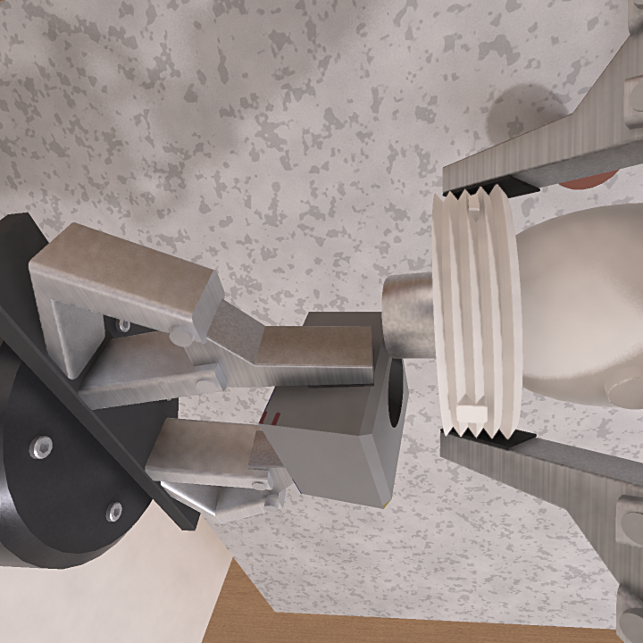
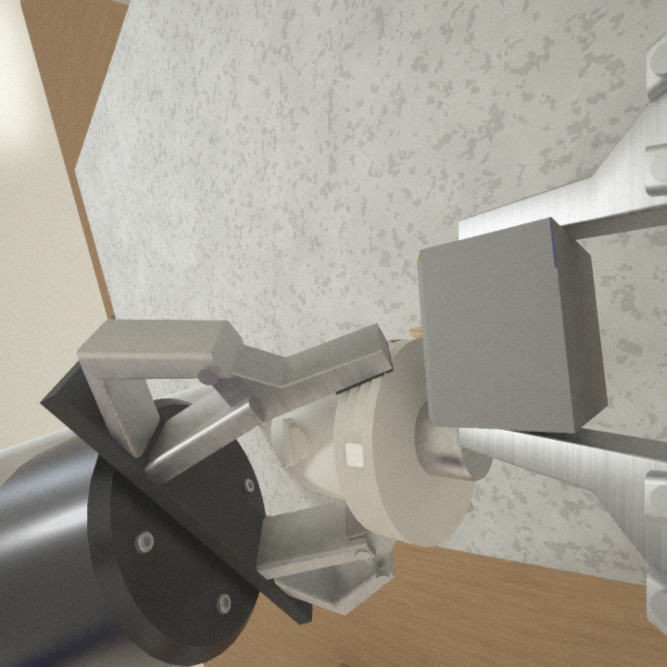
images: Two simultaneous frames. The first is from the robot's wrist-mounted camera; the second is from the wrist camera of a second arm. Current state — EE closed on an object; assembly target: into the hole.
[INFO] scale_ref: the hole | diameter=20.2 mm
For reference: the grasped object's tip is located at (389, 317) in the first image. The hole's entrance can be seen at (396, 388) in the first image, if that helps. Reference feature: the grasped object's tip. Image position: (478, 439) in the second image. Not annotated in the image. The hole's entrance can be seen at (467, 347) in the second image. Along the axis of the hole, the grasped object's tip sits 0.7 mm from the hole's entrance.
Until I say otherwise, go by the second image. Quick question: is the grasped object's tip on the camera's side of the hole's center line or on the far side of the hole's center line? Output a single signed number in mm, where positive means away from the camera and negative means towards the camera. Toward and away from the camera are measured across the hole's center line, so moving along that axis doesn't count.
5.4

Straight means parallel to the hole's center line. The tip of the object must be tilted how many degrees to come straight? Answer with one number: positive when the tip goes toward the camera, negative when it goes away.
-4°

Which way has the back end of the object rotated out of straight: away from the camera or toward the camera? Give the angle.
Away from the camera, 4°
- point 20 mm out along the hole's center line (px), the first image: (478, 394)
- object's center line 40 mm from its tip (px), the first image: (590, 307)
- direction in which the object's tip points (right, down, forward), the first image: [-0.94, 0.04, 0.34]
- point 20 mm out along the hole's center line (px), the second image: (395, 353)
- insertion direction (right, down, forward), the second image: [0.76, -0.10, -0.64]
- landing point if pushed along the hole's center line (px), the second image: (481, 439)
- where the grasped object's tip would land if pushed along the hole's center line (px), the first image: (386, 317)
